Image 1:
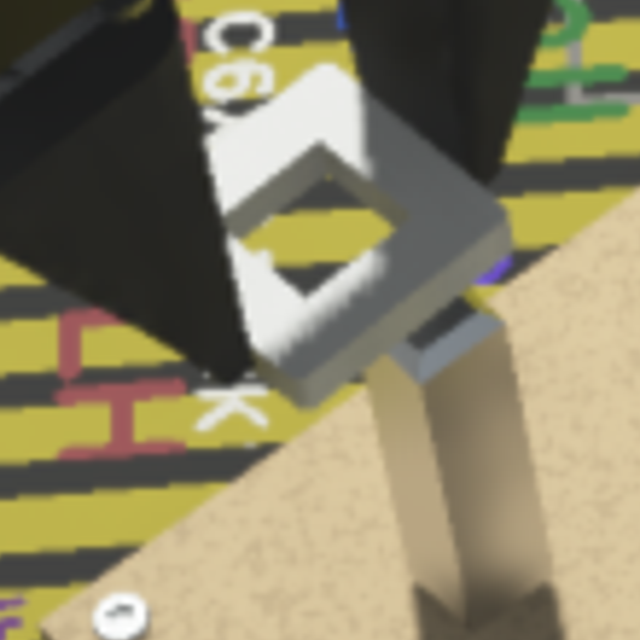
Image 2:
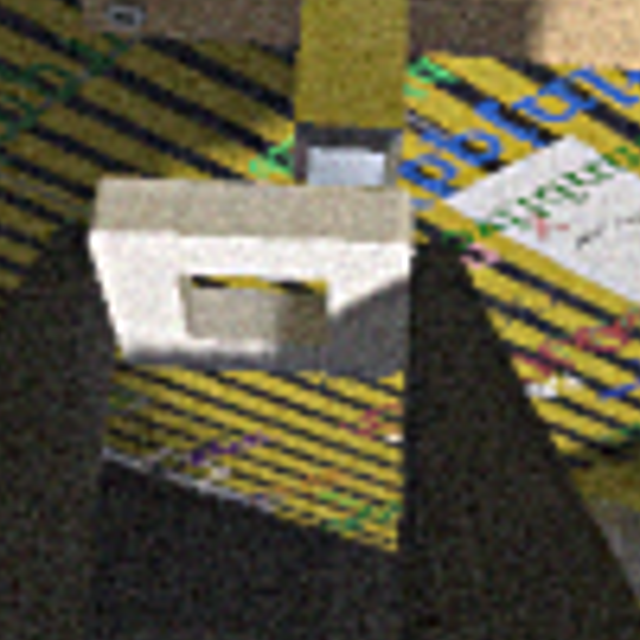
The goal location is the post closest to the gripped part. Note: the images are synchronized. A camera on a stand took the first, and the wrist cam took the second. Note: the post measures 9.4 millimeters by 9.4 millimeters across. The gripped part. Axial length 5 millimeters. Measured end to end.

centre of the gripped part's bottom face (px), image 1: (320, 253)
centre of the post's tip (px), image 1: (426, 310)
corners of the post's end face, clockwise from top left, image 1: (374, 309), (432, 267), (479, 311), (420, 353)
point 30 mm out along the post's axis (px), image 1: (382, 97)
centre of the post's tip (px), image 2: (345, 170)
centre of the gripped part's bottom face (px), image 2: (259, 256)
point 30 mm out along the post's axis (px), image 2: (329, 499)
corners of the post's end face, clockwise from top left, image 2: (310, 148), (385, 153), (379, 191), (307, 186)
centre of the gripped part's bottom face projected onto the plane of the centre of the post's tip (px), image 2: (268, 142)
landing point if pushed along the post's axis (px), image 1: (337, 329)

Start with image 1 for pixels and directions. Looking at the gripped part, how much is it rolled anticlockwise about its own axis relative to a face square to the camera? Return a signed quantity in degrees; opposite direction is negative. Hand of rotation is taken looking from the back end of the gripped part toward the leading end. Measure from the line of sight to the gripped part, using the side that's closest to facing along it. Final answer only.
31

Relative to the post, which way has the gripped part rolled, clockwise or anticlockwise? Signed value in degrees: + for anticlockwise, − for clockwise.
3

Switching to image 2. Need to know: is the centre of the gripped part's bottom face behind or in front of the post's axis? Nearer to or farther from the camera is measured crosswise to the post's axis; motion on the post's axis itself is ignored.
in front

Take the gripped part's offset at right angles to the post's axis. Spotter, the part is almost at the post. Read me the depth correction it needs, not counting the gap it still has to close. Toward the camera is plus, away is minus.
-3.7 mm

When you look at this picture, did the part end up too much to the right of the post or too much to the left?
left

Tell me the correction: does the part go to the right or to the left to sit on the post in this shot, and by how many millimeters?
To the right, 6.7 millimeters
